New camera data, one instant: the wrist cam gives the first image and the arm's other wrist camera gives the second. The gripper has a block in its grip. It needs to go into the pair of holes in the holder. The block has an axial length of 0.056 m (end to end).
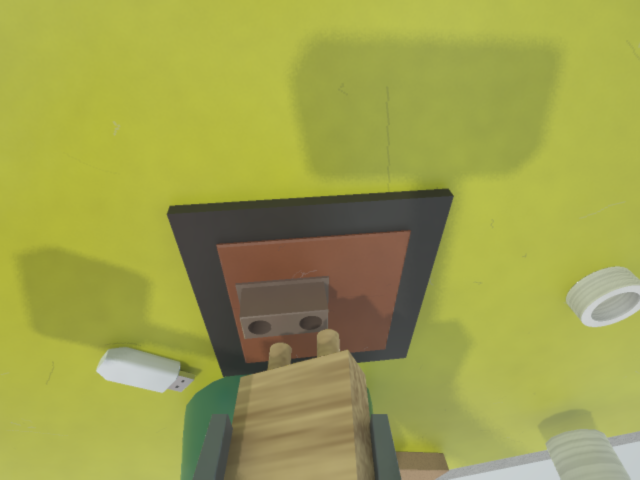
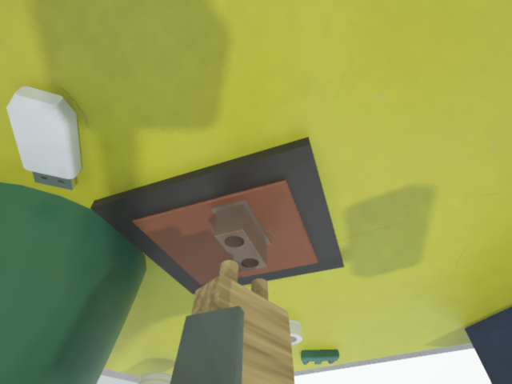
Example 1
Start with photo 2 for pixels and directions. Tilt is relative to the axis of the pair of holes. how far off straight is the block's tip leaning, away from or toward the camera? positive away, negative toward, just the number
+7°

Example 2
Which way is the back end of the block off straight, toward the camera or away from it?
Toward the camera, by 7°.

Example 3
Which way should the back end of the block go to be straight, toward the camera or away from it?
Away from the camera, by 7°.

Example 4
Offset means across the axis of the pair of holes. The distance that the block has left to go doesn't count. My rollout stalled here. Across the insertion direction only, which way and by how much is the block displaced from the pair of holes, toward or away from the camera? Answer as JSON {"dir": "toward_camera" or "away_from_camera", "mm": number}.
{"dir": "away_from_camera", "mm": 6.2}

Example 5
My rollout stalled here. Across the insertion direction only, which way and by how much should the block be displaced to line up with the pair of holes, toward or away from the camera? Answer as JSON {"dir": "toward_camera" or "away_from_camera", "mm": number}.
{"dir": "toward_camera", "mm": 6.2}

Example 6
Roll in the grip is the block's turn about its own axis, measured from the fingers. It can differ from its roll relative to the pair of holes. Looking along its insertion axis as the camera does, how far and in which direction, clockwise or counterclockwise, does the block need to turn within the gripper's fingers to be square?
It needs to turn 24° clockwise in the fingers.

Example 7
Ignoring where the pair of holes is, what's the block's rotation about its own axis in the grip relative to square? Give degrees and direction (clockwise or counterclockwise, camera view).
24° counterclockwise

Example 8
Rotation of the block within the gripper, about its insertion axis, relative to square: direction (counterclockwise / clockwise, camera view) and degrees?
counterclockwise, 24°

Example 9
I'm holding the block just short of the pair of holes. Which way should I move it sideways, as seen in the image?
Left.

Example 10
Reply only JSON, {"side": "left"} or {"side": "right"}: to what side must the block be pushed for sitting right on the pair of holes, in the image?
{"side": "left"}

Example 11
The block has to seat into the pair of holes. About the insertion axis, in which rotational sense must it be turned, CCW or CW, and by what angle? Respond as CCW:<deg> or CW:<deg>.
CW:24

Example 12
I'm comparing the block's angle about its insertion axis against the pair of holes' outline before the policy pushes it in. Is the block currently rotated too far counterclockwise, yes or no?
Yes.
